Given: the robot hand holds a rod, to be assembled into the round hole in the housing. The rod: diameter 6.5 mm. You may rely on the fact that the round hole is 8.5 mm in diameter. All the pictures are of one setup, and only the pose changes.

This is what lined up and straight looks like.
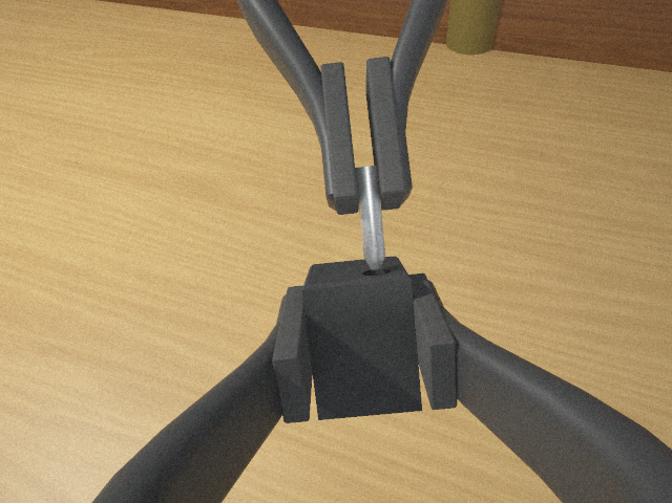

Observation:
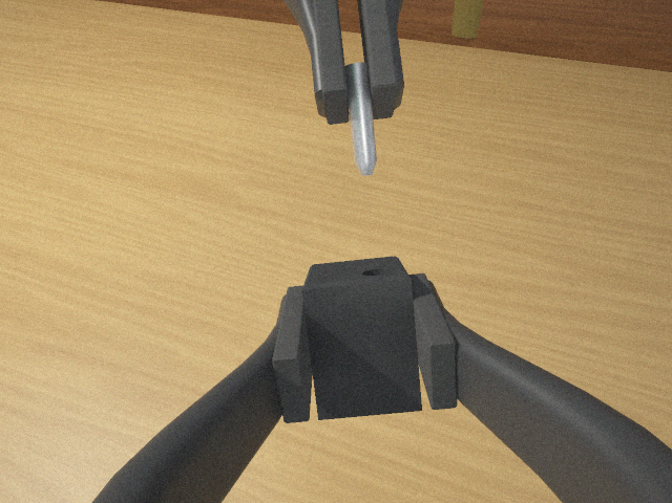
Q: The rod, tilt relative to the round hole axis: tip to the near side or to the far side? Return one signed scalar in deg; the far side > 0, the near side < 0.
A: 0.1
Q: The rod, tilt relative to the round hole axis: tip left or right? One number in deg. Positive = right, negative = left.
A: 0.0
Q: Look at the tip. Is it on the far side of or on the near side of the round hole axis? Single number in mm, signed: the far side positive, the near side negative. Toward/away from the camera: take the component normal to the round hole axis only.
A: 0
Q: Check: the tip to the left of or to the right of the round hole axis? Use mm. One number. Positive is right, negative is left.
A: 0
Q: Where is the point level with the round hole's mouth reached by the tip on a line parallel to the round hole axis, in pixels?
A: [376, 272]
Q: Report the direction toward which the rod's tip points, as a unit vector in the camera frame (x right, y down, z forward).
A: [0.11, 0.98, 0.17]

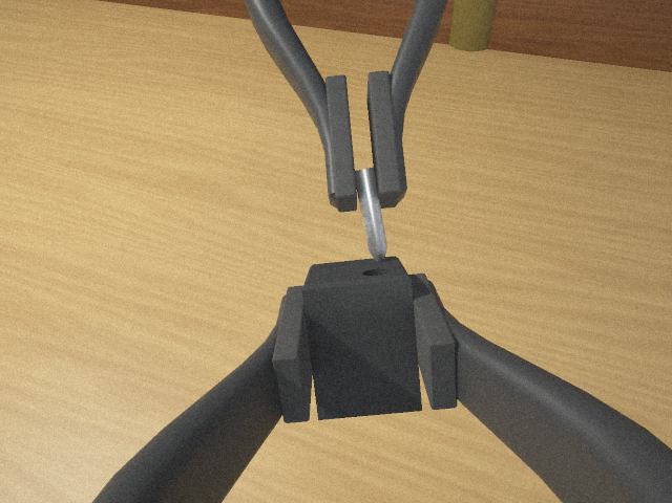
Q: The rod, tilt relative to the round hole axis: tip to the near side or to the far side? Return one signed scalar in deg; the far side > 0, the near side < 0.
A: 0.5
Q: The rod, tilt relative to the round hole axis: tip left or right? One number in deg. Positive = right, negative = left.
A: 4.8
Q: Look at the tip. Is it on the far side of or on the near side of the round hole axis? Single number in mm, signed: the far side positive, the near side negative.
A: 15
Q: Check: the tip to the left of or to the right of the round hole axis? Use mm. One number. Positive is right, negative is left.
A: 2
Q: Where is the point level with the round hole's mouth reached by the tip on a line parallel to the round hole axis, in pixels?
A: [380, 261]
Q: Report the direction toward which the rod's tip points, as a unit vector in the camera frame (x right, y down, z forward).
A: [0.19, 0.97, 0.17]

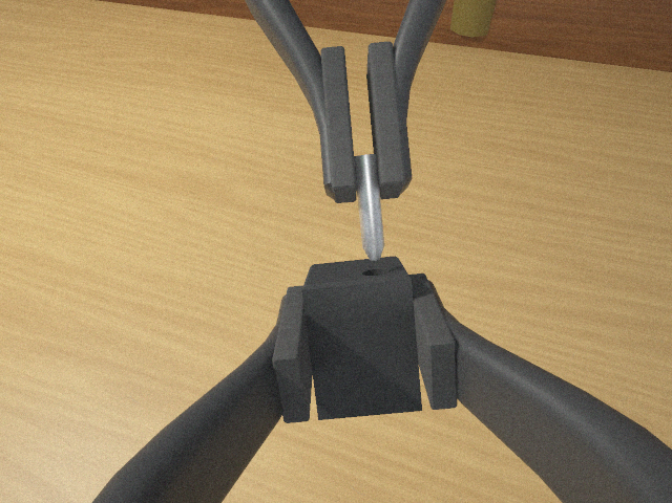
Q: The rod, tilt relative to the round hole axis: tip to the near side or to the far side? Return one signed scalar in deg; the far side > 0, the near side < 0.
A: 0.0
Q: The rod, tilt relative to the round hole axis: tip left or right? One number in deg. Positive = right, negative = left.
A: 0.0
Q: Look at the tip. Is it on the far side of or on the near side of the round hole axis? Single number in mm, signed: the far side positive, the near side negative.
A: -2
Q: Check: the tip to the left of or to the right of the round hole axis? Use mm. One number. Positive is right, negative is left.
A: 0
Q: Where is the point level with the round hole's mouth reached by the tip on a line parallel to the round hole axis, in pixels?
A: [376, 273]
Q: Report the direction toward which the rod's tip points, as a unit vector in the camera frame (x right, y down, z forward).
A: [0.11, 0.98, 0.17]

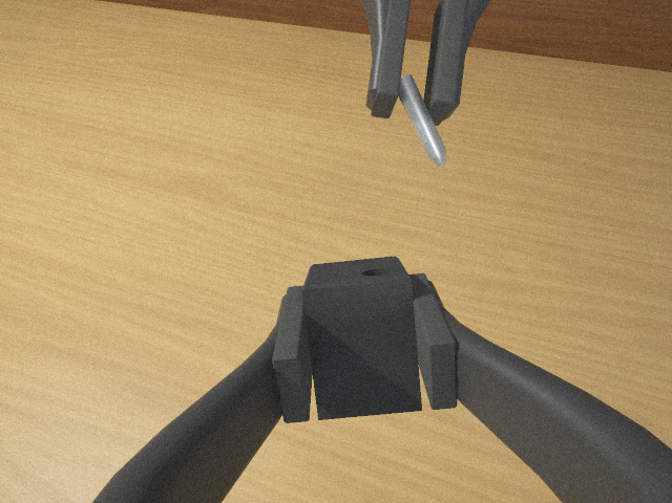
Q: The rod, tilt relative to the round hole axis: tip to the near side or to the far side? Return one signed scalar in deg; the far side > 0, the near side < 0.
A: -3.5
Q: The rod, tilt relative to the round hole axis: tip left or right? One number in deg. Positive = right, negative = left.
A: 20.1
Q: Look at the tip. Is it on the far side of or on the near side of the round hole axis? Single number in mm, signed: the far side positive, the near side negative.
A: 22
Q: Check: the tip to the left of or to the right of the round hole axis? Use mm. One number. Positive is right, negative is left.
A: 23
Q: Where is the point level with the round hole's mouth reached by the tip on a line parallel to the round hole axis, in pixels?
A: [447, 252]
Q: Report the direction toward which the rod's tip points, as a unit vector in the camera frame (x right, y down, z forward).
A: [0.43, 0.90, 0.05]

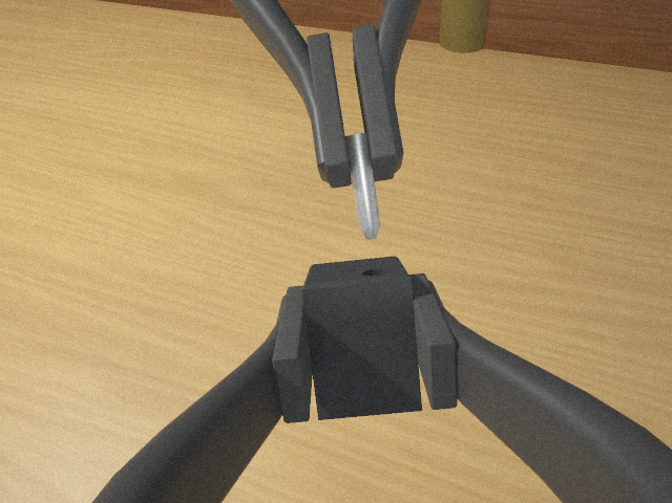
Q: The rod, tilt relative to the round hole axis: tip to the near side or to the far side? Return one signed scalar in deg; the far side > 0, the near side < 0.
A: -1.2
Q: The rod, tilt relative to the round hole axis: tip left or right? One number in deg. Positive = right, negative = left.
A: 2.7
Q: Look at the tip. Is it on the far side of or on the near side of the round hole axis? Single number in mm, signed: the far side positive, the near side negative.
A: 0
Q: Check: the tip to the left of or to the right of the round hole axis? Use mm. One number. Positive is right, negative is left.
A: 0
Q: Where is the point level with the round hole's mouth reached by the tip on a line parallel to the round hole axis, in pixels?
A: [374, 272]
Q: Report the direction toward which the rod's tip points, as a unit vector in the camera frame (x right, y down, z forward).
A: [0.15, 0.98, 0.15]

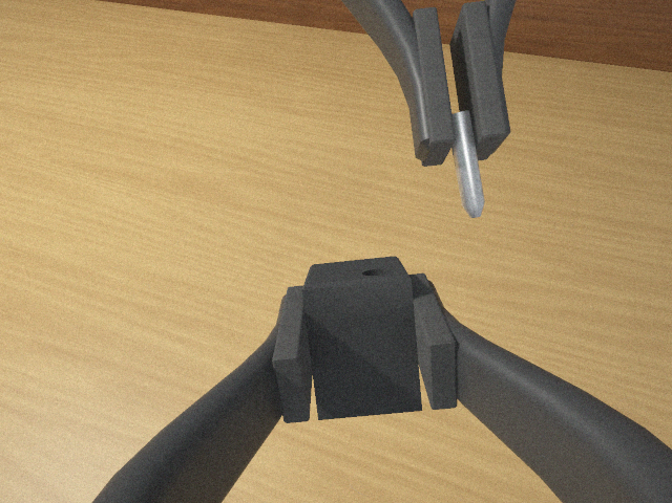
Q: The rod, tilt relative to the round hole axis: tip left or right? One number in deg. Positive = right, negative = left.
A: 6.3
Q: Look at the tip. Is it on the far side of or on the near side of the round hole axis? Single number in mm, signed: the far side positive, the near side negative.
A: 6
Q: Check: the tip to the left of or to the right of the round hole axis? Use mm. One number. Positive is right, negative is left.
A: 30
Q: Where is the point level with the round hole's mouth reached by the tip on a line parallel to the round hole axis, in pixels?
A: [478, 260]
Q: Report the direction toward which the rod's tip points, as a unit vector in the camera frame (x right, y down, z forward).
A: [0.22, 0.96, 0.16]

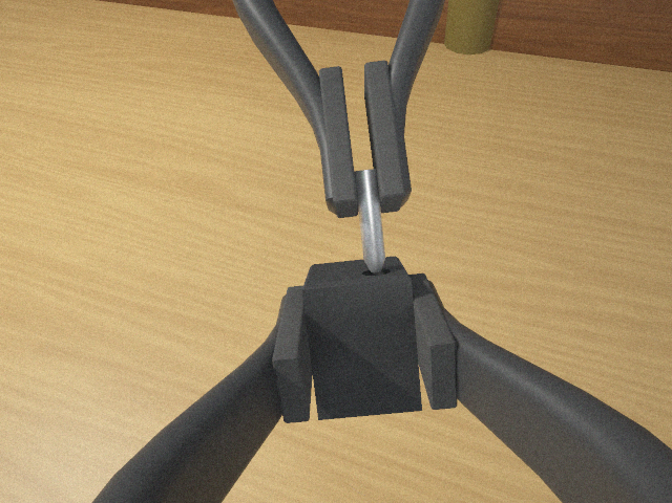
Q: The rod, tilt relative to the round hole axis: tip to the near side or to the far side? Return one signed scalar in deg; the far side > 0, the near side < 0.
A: 0.0
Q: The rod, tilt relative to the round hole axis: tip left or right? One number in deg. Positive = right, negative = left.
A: 0.6
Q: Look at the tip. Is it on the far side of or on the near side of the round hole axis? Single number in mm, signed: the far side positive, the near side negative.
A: 0
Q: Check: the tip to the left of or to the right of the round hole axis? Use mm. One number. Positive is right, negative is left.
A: 0
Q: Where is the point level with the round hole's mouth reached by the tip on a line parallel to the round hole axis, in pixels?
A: [376, 272]
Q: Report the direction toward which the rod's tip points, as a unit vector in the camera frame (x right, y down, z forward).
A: [0.12, 0.98, 0.17]
